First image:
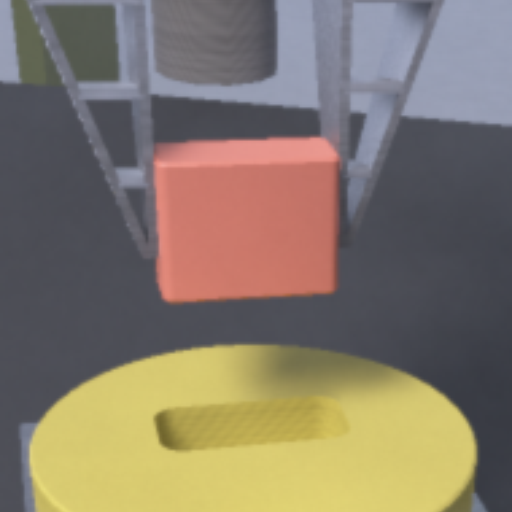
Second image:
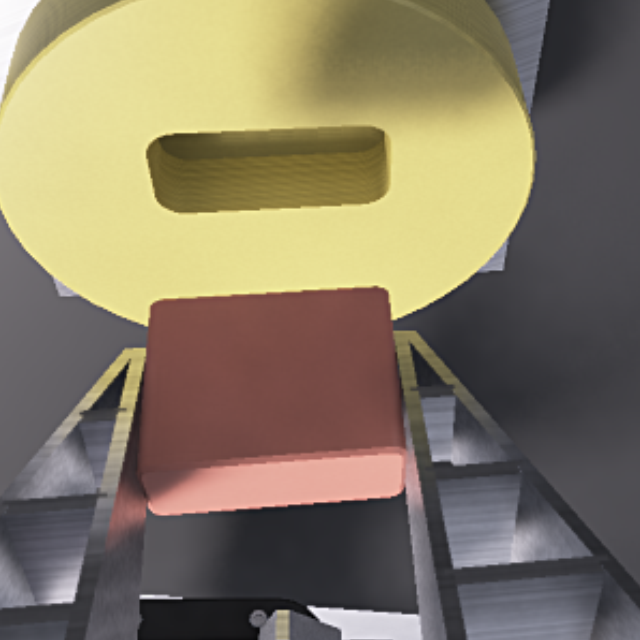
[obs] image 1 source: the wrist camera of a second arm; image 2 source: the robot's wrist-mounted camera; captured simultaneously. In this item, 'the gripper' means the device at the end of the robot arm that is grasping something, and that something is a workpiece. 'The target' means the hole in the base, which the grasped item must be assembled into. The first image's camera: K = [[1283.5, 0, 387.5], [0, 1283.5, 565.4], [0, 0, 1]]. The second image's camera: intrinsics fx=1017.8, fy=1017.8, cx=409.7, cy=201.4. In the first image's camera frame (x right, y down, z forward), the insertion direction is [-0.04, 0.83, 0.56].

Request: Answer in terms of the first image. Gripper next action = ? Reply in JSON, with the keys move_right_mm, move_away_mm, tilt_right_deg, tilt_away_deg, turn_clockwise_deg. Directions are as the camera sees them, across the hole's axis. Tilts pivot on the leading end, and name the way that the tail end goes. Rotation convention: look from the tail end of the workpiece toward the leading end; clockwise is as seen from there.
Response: {"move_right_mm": 0.3, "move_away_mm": -0.3, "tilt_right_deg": 0, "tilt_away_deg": 0, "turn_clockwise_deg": 0}
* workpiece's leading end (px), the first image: (247, 286)
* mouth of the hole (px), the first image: (252, 422)
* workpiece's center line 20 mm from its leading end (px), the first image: (245, 174)
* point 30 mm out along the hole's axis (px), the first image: (249, 271)
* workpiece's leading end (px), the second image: (272, 317)
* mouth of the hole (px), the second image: (272, 170)
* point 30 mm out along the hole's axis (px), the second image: (275, 336)
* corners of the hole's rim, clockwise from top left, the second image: (141, 135), (392, 123), (390, 203), (159, 215)
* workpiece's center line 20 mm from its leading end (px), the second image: (275, 453)
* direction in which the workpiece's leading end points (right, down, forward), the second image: [-0.10, -0.75, 0.66]
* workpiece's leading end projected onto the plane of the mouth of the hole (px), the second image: (270, 169)
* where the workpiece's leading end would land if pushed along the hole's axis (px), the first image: (250, 421)
